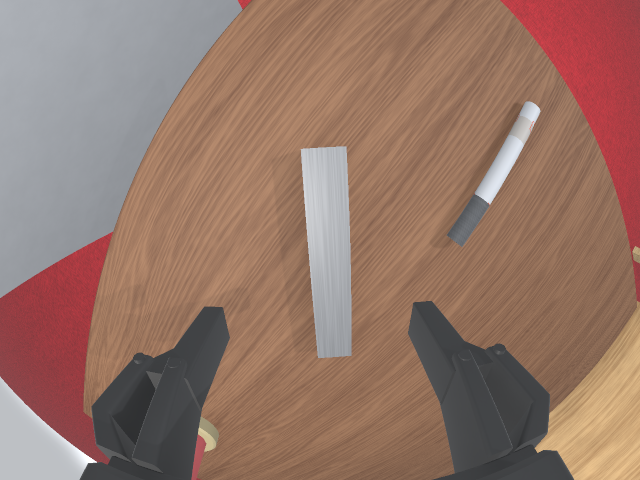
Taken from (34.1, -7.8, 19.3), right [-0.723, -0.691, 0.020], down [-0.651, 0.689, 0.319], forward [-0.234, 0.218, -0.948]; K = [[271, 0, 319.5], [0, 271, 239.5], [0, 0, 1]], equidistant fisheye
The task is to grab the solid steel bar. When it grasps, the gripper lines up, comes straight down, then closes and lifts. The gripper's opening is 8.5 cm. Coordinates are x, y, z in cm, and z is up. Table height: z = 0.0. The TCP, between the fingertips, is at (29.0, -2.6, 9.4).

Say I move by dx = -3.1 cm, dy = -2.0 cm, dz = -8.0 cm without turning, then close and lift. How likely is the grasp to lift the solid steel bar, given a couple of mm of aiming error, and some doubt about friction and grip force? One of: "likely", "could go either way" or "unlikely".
could go either way

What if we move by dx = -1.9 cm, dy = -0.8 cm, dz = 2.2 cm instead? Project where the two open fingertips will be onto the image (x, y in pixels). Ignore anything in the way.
(261, 371) and (461, 356)

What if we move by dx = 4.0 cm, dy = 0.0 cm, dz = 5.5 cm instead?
(82, 341) and (382, 364)

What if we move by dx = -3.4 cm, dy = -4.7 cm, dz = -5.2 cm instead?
(341, 258) and (465, 253)

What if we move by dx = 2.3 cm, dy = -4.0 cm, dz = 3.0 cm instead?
(208, 259) and (487, 251)

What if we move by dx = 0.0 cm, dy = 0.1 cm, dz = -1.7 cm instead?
(234, 305) and (399, 301)

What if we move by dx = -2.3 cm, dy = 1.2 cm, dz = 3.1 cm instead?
(239, 411) and (437, 401)

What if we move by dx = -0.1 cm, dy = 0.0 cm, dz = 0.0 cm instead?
(229, 325) and (412, 320)

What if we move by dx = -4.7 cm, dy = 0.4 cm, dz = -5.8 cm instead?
(301, 316) and (418, 310)
